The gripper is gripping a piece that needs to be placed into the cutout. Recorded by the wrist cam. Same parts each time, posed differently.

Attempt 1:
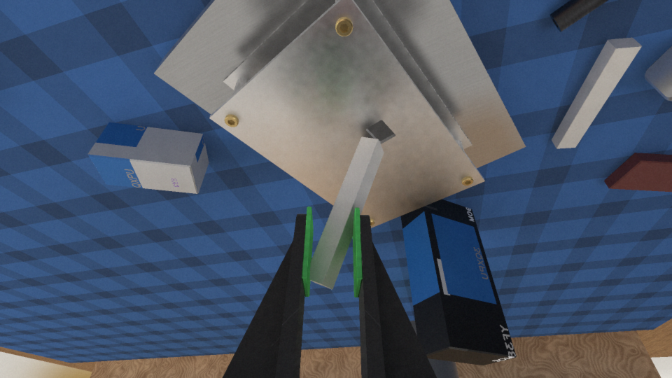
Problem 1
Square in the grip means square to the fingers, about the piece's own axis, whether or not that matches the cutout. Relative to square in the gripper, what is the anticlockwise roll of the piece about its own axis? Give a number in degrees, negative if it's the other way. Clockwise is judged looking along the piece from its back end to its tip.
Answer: 21.7
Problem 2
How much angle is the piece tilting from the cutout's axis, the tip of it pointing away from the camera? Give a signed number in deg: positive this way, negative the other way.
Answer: -15.5
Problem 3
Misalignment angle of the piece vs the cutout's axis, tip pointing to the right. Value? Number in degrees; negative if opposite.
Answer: 23.7
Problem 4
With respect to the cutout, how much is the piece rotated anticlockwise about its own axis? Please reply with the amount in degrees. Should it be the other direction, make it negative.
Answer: -22.7
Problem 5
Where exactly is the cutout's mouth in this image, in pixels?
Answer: (380, 132)
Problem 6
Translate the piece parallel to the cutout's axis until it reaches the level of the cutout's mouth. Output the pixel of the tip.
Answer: (372, 137)
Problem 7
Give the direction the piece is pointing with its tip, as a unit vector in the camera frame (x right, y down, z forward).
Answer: [0.36, -0.88, 0.30]

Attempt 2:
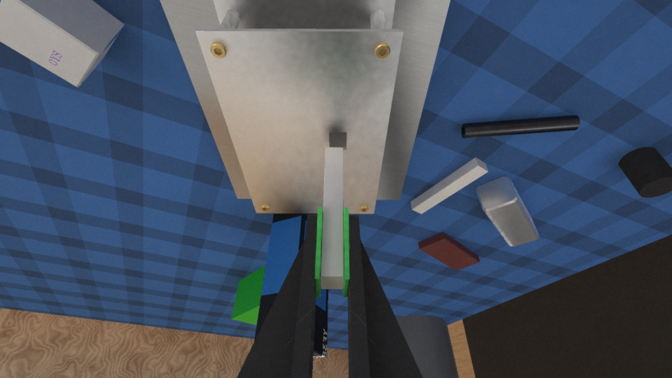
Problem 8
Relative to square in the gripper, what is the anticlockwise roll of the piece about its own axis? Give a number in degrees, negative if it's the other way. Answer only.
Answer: 0.0
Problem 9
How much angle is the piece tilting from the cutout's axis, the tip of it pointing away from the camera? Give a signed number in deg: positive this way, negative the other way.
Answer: 0.0
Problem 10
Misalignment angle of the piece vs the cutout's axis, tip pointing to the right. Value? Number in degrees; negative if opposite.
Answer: 0.0
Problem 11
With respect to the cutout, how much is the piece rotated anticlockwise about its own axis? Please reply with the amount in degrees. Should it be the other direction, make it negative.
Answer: -0.9
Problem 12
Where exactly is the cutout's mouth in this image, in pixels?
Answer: (337, 141)
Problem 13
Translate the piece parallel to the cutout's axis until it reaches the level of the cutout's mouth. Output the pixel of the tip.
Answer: (334, 143)
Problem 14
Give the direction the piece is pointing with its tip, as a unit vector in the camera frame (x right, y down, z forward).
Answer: [0.01, -0.79, 0.62]

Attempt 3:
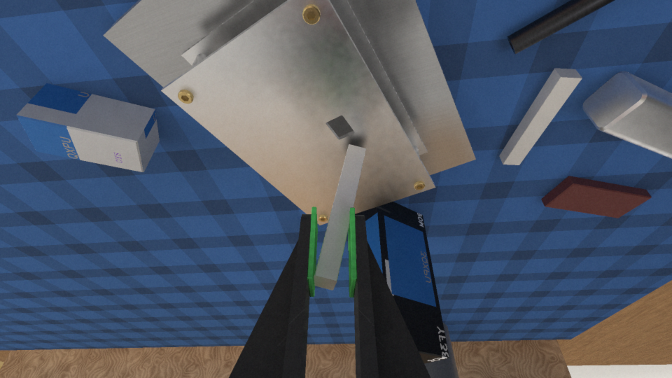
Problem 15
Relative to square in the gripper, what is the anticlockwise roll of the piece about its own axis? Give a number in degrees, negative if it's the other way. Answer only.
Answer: -7.2
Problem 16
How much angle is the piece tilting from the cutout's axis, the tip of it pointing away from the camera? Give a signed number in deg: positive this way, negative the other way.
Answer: -2.9
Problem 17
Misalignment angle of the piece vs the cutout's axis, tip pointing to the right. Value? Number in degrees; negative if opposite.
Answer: 11.8
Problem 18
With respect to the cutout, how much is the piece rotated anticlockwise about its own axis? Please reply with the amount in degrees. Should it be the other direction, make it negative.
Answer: -39.6
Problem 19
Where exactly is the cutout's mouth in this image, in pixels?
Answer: (340, 128)
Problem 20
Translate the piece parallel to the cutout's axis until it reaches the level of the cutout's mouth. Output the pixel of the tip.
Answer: (355, 149)
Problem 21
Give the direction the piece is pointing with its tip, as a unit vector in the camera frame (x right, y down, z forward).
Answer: [0.21, -0.81, 0.55]

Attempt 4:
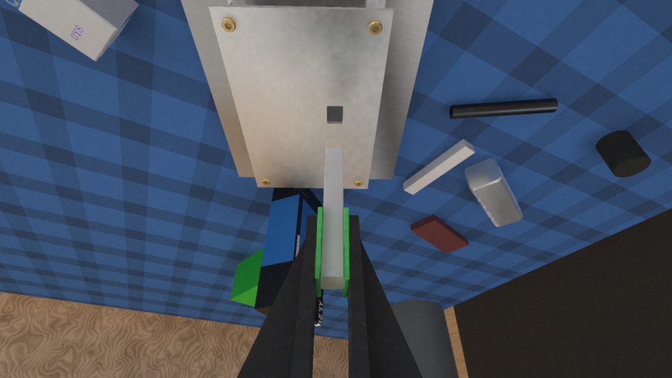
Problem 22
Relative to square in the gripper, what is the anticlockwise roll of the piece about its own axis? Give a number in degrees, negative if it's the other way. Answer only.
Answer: 0.0
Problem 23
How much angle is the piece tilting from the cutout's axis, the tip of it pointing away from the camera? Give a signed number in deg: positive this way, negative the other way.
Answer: 0.0
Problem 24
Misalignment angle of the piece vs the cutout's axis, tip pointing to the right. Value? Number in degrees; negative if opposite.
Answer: 0.0
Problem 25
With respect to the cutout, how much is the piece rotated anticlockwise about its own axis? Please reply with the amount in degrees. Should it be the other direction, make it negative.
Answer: 0.0
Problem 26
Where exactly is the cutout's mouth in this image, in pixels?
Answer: (334, 115)
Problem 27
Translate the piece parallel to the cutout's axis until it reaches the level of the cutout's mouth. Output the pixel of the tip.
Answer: (334, 115)
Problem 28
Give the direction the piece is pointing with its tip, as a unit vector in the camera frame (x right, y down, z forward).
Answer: [0.01, -0.79, 0.62]

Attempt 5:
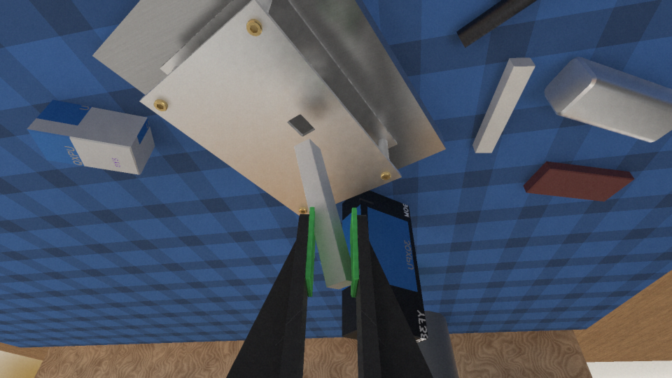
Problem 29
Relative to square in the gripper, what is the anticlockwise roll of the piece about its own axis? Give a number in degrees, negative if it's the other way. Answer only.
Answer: 26.1
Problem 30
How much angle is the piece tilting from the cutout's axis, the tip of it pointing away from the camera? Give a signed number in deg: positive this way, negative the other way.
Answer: -8.4
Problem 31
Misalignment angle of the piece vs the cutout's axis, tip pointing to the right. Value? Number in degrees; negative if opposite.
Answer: -16.4
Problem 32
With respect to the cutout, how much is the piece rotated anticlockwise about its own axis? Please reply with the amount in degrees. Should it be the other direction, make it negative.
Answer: -8.9
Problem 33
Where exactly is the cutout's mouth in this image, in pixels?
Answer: (301, 125)
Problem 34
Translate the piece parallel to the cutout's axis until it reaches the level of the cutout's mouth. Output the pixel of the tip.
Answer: (309, 124)
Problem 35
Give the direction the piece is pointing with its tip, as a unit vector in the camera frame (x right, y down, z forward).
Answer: [-0.24, -0.87, 0.44]

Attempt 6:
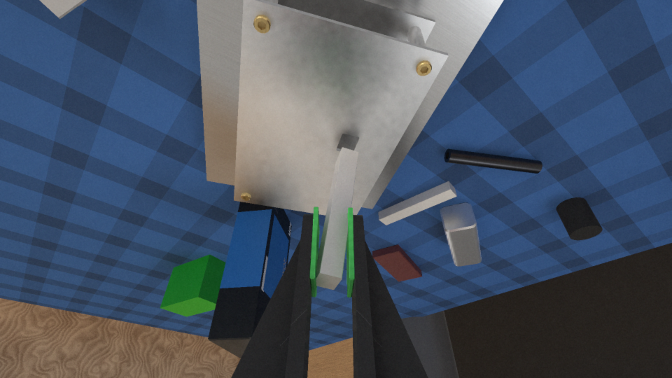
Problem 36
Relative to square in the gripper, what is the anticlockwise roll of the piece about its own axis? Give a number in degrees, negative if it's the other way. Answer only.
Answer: -15.0
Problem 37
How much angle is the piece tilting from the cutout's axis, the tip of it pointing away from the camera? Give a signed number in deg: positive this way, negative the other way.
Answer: 1.5
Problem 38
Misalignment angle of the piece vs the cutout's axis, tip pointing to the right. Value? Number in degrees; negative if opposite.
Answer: 7.1
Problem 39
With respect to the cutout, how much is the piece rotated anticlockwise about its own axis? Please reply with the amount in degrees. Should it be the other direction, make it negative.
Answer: -0.5
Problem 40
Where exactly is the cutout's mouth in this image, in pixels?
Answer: (347, 144)
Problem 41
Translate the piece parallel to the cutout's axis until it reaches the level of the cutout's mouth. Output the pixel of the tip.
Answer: (346, 148)
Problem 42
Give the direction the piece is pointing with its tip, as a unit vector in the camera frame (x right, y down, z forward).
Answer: [0.13, -0.77, 0.63]

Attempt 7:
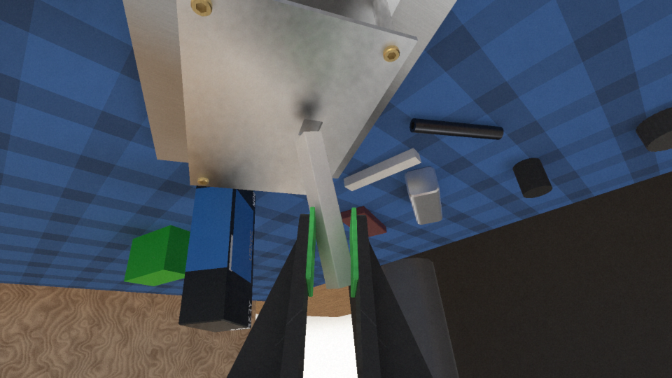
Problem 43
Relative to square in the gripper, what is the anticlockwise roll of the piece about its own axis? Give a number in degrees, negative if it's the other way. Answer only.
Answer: -26.8
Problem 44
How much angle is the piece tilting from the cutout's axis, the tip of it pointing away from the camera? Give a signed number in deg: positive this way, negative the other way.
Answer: -16.6
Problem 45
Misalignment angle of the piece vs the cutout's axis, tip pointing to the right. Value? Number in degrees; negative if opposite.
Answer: -8.9
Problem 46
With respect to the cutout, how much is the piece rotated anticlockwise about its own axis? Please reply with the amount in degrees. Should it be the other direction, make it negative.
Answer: -5.4
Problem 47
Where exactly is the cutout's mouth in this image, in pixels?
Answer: (310, 128)
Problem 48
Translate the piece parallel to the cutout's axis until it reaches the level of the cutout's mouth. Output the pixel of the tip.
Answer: (307, 122)
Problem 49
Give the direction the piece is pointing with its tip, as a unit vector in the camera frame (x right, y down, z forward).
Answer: [-0.22, -0.96, 0.18]

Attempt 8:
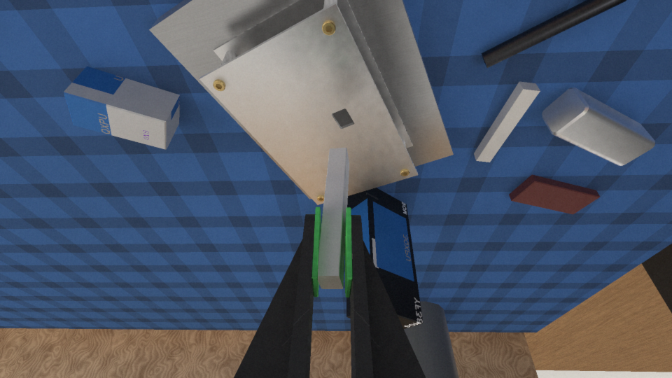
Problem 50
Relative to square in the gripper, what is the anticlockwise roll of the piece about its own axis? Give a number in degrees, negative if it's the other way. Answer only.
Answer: 9.4
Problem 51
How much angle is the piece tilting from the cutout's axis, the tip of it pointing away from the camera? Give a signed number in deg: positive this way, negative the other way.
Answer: 0.5
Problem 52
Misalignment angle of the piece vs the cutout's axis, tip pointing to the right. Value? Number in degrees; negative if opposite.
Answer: 2.4
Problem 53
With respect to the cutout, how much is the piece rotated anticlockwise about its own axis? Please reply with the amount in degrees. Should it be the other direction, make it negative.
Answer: -19.0
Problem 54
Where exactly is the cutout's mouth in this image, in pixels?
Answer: (343, 119)
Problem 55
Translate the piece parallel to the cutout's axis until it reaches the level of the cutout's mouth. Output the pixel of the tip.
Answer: (340, 115)
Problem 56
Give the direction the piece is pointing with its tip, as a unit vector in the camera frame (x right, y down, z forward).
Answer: [0.06, -0.78, 0.62]
